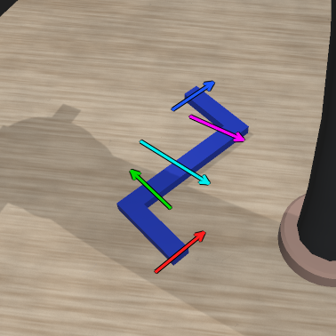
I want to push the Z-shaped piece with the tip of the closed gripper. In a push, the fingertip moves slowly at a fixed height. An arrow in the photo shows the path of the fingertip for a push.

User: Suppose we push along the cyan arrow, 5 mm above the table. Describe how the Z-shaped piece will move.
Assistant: It slides, and turns counterclockwise by about 20° (seen from above).
